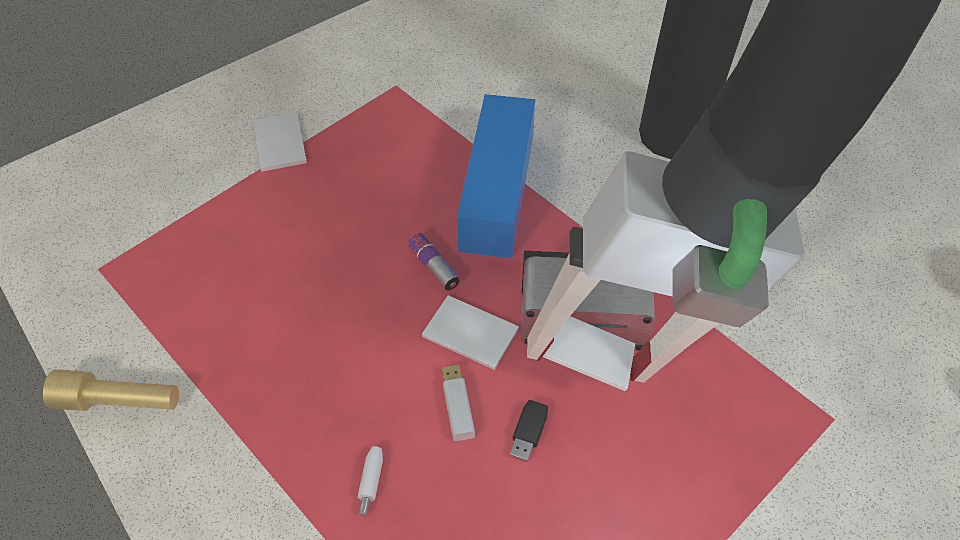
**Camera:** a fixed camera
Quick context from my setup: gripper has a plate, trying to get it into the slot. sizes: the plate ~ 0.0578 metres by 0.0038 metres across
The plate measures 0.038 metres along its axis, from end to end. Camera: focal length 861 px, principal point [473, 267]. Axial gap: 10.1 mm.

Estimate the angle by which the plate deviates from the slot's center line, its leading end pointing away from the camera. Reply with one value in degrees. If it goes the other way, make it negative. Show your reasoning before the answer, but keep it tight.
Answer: Leading end at [593, 328]
30 mm back along its center line: [586, 362]
If it were straight, that would be at [594, 368]
The difference has a component of 4.1 px towards the camera
At about 0.8 px/mm, that's 4.1 / 0.8 = 5.1 mm
Its rear end leans asin(5.1 / 30) = 10° that way, so its leading end points away from the camera
So: 10
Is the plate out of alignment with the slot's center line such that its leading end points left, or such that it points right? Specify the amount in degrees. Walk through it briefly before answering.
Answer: Leading end at [593, 328]
30 mm back along its center line: [586, 362]
If it were straight, that would be at [594, 368]
The difference has a component of 8.0 px left
At about 1.6 px/mm, that's 8.0 / 1.6 = 5.0 mm
Its rear end leans asin(5.0 / 30) = 10° that way, so its leading end points right
So: 10° right
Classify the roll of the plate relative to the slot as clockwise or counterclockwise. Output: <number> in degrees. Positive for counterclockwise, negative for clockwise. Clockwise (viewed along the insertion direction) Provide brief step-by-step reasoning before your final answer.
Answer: Across its leading end, its midline runs from [552, 310] to [634, 344]
Matched to the slot, that would run from [550, 319] to [637, 336]
So it's rolled about 17° clockwise
So: -17
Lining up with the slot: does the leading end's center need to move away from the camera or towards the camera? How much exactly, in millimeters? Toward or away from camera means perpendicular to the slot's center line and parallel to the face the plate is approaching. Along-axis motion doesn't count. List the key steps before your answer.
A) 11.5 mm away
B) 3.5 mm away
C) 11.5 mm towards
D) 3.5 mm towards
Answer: Leading end at [593, 328], slot at [583, 324]
Gap along the axis ≈ 10.1 mm
Pushed straight in, it lands at [593, 315]
Its miss has a component of 9.4 px towards the camera
Scale that way ≈ 0.82 px/mm
Offset = 9.4 / 0.82 = 11.5 mm
So: A
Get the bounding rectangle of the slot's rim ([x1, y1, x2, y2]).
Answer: [540, 320, 628, 328]
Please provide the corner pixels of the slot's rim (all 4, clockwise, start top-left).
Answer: [540, 320], [628, 325], [627, 328], [540, 323]
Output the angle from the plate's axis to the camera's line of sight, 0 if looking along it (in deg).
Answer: 48
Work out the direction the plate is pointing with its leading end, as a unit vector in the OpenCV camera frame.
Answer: [0.25, -0.68, 0.69]
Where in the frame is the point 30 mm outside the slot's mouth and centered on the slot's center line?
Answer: [584, 363]
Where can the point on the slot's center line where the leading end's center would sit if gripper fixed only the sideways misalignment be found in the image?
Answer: [584, 337]
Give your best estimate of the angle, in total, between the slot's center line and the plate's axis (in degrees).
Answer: 14
